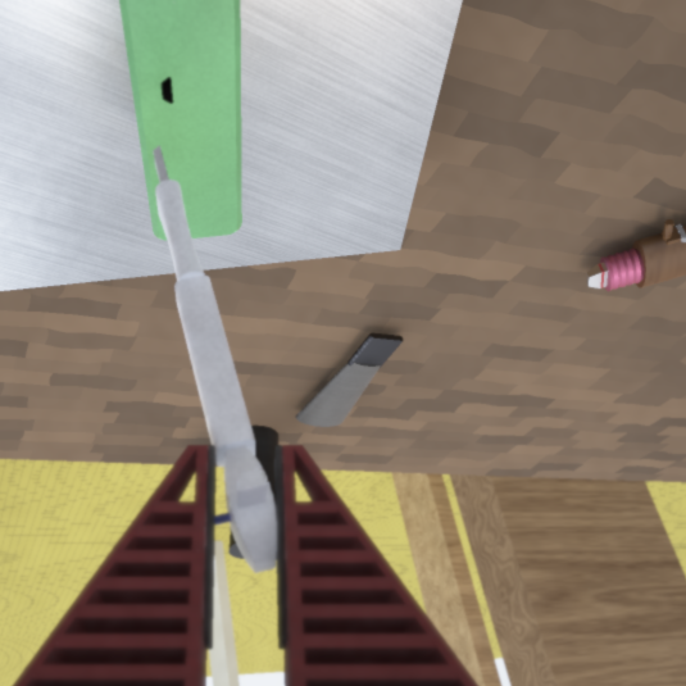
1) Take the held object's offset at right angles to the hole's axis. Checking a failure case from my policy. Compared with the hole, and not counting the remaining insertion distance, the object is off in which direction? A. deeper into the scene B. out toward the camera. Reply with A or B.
A

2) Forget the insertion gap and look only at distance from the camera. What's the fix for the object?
Move it toward the camera.

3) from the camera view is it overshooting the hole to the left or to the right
to the left

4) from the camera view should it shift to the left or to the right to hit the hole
to the right

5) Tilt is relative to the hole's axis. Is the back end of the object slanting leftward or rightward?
It slants rightward.

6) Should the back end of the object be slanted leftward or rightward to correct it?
It should be slanted leftward.

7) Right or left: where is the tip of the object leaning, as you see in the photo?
left
